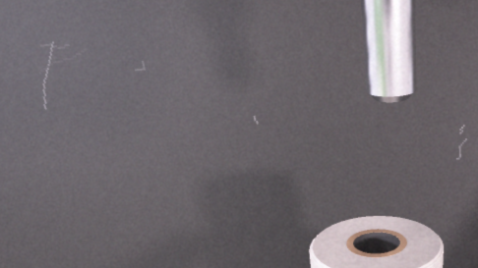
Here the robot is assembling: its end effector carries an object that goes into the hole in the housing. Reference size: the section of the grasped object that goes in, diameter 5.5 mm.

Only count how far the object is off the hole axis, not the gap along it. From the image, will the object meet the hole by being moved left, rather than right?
Yes

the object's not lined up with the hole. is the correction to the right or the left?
to the left

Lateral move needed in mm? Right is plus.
-2 mm

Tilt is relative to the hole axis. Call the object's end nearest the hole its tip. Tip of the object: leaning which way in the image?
Right

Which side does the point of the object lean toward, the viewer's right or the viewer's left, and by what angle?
The viewer's right, 1.6°
